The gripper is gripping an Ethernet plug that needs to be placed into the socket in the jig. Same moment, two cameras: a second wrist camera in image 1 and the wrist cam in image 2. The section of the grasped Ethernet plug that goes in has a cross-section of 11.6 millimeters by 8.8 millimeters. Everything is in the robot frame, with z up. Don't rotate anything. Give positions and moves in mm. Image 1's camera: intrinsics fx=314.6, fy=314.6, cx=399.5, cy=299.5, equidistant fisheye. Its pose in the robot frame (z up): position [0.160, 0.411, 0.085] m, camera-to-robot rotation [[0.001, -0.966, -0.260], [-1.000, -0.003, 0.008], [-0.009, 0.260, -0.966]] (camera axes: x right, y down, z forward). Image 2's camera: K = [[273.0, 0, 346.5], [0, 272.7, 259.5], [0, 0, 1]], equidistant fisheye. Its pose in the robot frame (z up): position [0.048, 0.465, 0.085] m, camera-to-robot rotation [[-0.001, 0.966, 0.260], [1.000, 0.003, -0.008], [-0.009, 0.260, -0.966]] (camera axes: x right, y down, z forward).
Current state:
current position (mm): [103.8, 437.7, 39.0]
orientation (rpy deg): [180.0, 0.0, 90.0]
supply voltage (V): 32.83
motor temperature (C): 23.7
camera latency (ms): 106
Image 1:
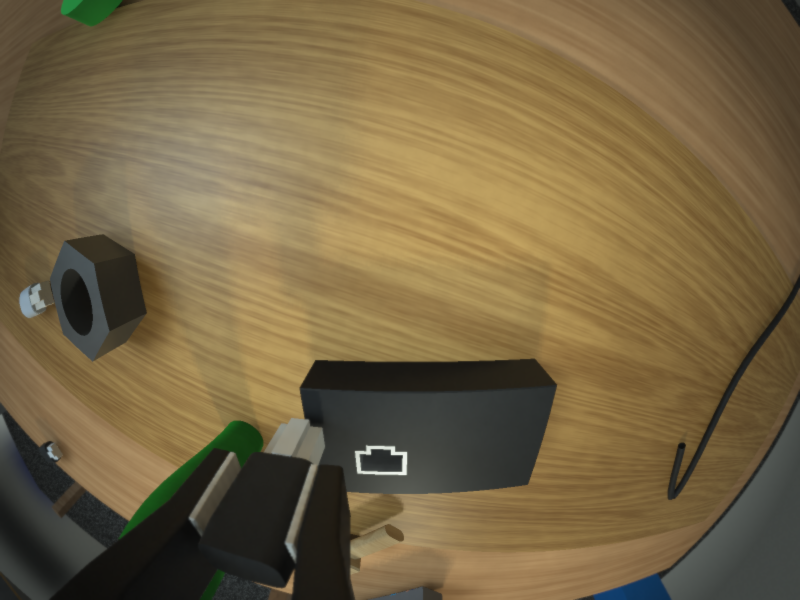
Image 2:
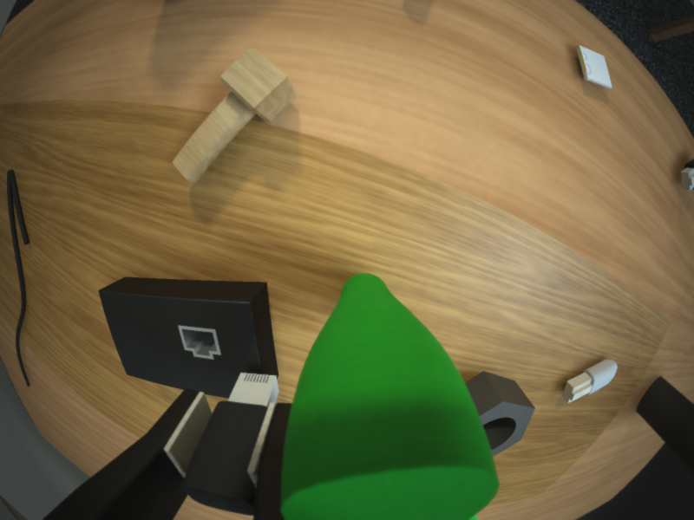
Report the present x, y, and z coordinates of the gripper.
[103.8, 437.7, 39.0]
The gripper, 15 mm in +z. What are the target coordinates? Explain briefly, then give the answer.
Now at [103.8, 437.7, 39.0]
Move by [0.0, 0.0, 15.0]
x: 103.8 + 0.0 = 103.8
y: 437.7 + 0.0 = 437.7
z: 39.0 + 15.0 = 54.0
Answer: [103.8, 437.7, 54.0]
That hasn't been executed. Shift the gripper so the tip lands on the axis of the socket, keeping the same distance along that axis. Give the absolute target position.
[91.9, 417.1, 39.0]
